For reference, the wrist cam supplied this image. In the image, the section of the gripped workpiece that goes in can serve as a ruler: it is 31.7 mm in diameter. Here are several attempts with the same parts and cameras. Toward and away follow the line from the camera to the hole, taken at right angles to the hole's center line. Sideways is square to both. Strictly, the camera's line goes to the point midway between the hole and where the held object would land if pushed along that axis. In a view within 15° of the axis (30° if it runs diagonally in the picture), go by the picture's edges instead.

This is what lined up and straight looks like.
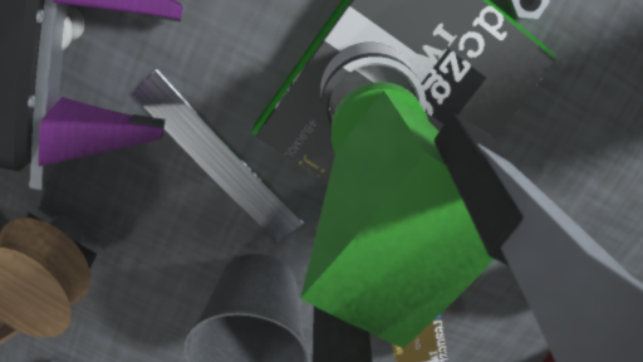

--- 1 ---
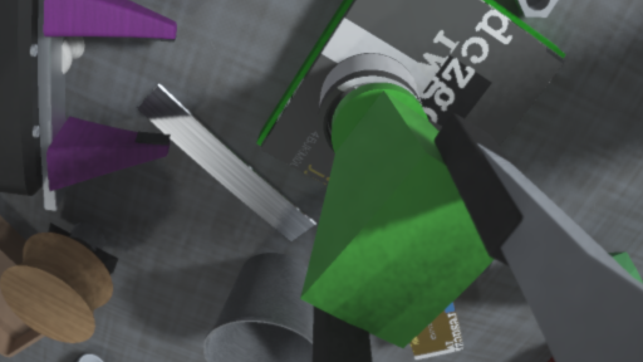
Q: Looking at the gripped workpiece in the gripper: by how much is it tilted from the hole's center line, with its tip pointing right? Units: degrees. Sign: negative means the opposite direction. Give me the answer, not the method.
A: -4
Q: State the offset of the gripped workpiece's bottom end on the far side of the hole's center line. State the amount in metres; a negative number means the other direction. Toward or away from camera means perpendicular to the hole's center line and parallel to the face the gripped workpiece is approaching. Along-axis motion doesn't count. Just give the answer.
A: -0.0052
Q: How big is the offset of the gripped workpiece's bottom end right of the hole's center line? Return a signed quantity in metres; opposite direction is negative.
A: 0.0023

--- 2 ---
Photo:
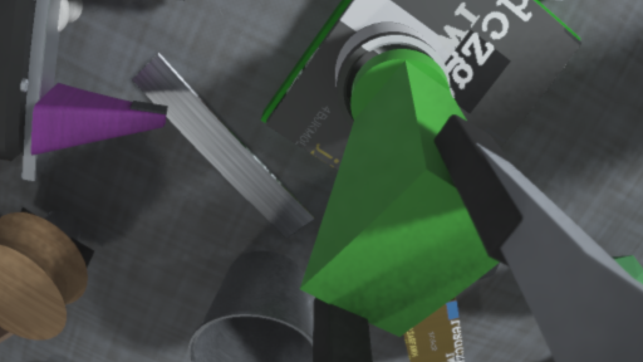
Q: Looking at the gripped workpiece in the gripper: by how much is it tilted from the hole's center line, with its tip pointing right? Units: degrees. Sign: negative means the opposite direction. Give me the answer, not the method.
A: 9
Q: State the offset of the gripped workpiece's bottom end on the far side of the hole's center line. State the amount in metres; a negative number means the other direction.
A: -0.0017
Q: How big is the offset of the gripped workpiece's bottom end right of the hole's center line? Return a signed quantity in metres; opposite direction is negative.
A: 0.0024

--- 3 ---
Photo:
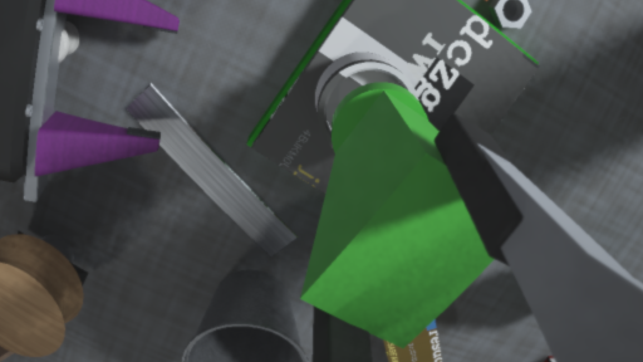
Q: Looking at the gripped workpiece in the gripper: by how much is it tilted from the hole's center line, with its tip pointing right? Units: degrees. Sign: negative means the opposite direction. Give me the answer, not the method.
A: 5
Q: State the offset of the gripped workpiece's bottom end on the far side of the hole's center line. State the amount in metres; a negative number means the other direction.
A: -0.0019
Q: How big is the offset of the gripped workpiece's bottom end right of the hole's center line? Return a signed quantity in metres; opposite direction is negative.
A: 0.0010

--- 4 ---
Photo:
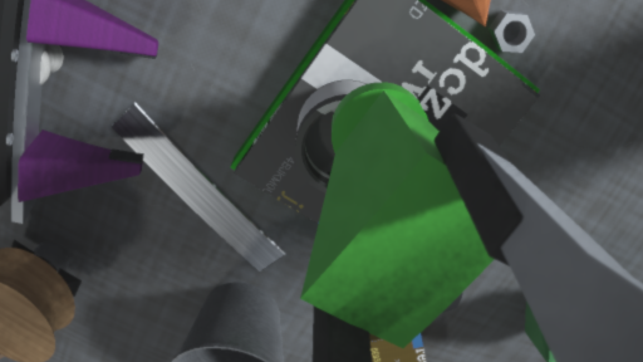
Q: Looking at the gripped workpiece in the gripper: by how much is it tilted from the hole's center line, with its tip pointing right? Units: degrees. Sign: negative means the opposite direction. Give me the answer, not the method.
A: 0
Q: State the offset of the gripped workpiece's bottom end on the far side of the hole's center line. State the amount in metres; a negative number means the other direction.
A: -0.0113
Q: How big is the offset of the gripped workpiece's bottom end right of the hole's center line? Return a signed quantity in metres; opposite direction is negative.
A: 0.0115

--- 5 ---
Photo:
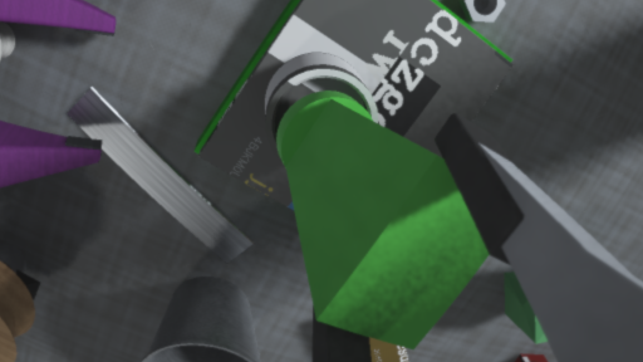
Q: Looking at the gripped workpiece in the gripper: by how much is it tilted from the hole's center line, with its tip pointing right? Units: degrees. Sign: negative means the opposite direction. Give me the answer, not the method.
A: -10
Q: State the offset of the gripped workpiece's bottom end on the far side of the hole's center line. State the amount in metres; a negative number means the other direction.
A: 0.0014
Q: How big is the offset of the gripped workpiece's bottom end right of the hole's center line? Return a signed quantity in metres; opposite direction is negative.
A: -0.0016

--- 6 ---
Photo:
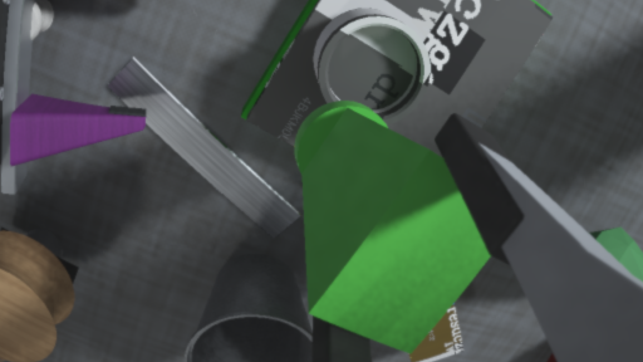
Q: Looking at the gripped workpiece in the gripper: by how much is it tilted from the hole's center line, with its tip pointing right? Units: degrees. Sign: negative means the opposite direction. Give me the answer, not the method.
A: -6
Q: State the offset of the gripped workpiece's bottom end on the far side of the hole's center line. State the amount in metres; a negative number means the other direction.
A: 0.0145
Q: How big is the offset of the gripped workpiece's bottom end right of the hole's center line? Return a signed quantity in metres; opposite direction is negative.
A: -0.0219

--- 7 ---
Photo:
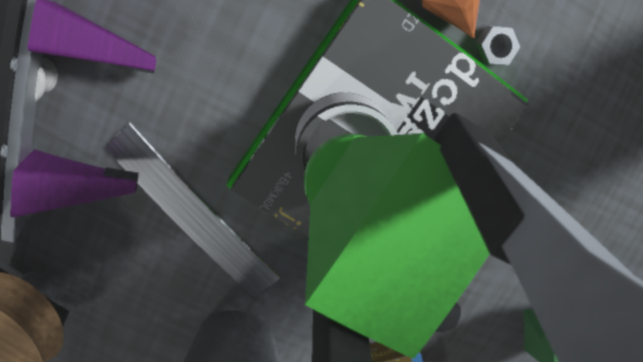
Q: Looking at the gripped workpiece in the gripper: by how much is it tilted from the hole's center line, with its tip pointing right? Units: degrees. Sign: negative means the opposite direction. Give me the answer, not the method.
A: -7
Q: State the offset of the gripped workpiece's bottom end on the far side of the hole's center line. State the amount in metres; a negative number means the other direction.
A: 0.0032
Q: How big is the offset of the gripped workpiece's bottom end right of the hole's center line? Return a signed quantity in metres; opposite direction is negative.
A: -0.0030
